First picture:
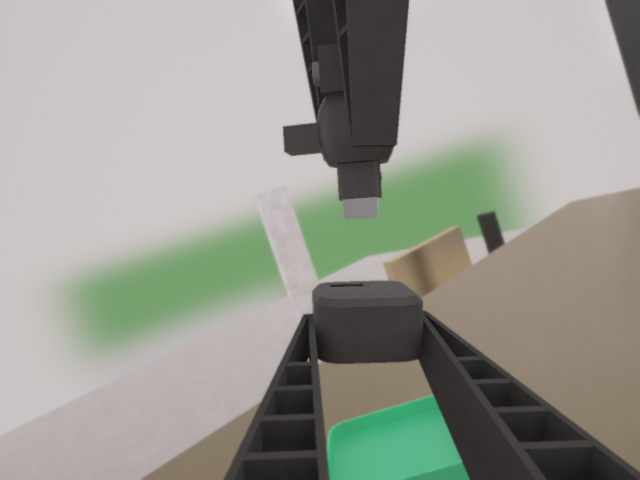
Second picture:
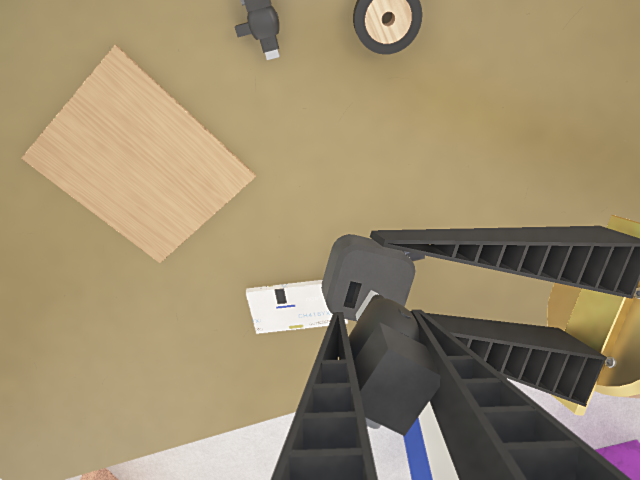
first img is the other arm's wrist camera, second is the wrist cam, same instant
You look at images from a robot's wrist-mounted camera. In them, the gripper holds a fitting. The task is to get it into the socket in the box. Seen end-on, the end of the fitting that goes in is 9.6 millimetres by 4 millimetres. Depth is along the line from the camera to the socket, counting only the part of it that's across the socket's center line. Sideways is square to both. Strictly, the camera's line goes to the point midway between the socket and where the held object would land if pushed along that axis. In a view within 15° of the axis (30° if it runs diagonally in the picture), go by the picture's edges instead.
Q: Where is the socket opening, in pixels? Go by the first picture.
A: [347, 285]
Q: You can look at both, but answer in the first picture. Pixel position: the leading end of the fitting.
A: [361, 218]
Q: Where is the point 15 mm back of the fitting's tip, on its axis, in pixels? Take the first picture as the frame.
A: [358, 166]
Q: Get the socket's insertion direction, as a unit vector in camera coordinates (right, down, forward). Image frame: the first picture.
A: [0.02, 1.00, 0.06]
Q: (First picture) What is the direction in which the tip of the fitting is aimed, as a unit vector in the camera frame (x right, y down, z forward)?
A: [0.06, 1.00, -0.02]
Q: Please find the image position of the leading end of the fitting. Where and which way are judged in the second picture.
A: [368, 304]
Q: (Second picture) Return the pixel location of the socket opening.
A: [352, 295]
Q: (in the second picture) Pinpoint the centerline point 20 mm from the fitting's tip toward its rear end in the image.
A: [377, 334]
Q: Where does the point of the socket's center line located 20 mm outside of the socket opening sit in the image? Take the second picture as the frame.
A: [364, 318]
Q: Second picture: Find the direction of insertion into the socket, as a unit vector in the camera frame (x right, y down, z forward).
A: [-0.11, -0.24, 0.97]
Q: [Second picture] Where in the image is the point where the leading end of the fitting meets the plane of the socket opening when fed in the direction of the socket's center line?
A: [356, 283]
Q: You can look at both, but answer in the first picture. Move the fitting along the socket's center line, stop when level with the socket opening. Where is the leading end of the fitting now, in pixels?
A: [362, 285]
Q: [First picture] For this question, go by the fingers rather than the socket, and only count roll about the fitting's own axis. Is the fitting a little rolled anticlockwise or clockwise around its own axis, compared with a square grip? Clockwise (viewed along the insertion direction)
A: Clockwise
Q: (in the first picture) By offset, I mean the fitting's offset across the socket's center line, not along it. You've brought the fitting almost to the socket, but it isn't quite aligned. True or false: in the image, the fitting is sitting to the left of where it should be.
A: False
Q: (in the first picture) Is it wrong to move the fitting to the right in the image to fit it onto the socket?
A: Yes
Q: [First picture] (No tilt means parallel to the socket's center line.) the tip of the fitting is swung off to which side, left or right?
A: right
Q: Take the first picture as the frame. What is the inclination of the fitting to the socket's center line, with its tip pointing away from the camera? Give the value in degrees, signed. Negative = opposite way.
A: -4.5
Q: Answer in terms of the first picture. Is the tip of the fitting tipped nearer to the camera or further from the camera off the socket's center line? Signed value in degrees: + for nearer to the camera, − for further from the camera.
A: 4.5
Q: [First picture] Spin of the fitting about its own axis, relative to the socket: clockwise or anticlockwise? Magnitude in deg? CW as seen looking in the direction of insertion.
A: Clockwise, 14.3 degrees
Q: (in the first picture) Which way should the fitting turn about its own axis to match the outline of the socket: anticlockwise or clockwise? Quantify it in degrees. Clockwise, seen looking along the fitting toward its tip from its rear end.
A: Anticlockwise, 14.3 degrees
